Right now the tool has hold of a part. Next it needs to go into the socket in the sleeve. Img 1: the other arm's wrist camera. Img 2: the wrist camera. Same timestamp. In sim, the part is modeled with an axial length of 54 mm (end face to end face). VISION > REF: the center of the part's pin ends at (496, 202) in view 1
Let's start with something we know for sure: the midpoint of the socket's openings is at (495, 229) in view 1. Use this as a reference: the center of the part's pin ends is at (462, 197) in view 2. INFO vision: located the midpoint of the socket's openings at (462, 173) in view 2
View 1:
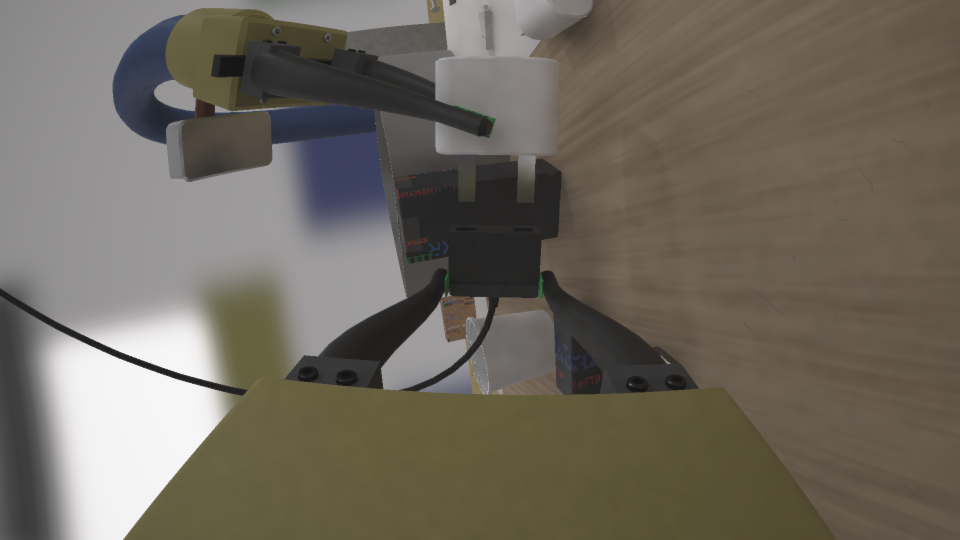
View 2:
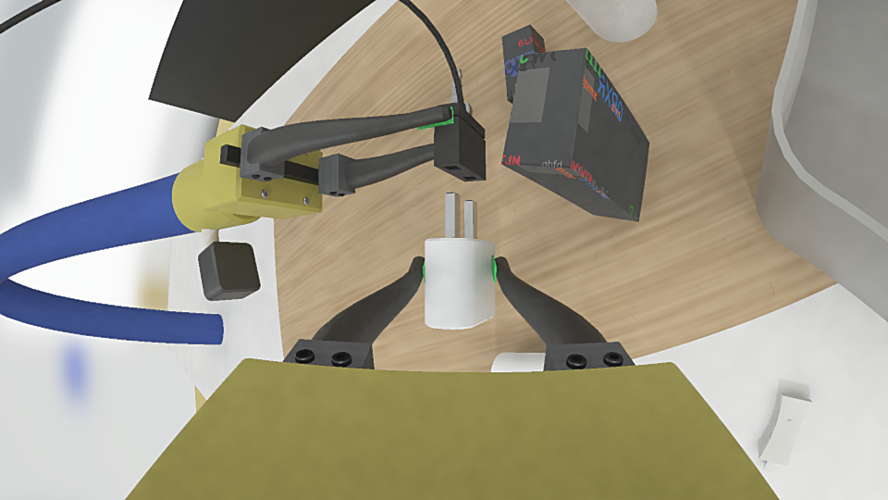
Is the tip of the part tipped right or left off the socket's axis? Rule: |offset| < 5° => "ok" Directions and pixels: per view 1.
ok
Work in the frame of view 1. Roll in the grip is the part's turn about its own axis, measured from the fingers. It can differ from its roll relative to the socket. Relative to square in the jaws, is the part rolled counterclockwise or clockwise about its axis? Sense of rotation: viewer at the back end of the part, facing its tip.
counterclockwise
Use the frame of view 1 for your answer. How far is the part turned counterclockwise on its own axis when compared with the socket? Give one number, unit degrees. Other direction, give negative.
0.0
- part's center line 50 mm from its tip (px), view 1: (497, 69)
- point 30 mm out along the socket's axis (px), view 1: (496, 151)
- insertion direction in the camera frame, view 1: [0.00, 0.94, 0.35]
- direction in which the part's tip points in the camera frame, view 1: [0.00, 0.94, 0.35]
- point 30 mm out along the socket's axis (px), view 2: (462, 242)
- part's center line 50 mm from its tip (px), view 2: (462, 312)
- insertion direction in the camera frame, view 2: [0.00, -1.00, 0.03]
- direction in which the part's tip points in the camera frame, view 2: [0.00, -1.00, 0.03]
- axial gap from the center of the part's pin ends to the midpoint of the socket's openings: 10.6 mm
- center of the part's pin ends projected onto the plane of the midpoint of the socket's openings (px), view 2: (462, 173)
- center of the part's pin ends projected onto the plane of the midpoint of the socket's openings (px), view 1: (495, 229)
